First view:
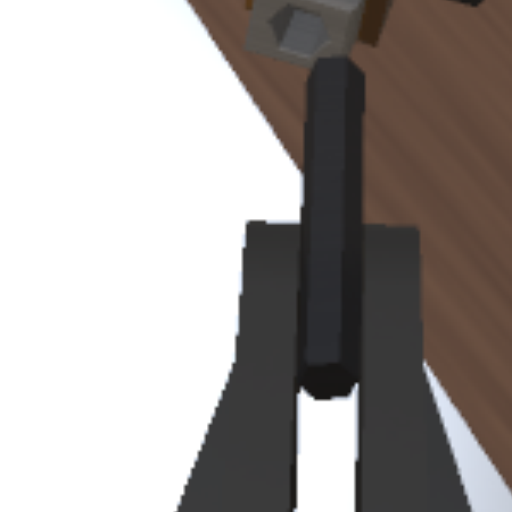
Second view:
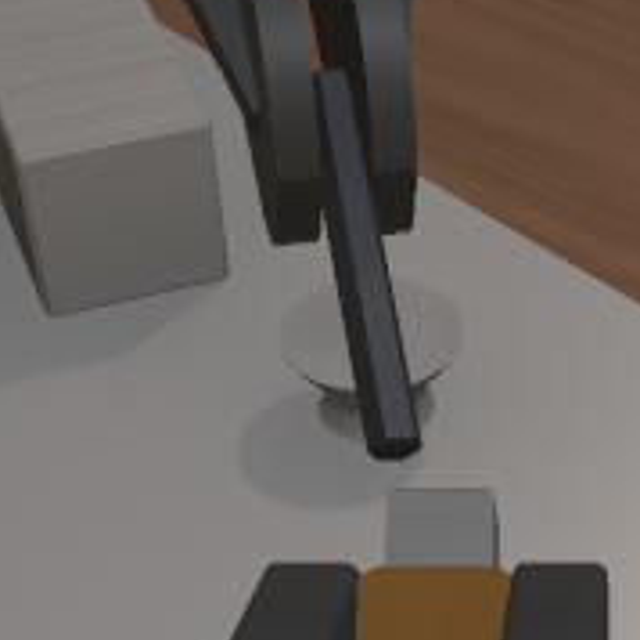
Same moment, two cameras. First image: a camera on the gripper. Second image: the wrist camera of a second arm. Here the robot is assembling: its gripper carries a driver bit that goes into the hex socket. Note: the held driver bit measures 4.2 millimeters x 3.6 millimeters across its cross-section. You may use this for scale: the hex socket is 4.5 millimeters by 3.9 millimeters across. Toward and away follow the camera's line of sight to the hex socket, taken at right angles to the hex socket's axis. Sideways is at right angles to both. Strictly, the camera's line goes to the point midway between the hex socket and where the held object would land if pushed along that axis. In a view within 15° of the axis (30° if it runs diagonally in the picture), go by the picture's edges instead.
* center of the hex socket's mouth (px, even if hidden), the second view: [444, 505]
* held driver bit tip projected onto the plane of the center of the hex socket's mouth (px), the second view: [393, 504]
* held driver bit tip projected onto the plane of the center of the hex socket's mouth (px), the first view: [348, 42]
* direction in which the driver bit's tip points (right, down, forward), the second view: [0.21, 0.93, -0.31]
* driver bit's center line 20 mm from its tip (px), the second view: [349, 207]
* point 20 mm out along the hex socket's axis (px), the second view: [453, 255]
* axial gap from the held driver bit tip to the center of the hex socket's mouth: 4.0 mm
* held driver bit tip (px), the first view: [335, 74]
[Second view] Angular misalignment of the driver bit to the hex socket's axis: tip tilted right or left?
right
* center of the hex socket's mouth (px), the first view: [298, 31]
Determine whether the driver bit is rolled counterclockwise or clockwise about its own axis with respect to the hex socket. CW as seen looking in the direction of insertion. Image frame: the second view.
counterclockwise
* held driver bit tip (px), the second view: [395, 451]
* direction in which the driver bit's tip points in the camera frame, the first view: [-0.04, -0.69, 0.73]
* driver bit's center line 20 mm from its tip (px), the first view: [330, 263]
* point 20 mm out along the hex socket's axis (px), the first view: [227, 202]
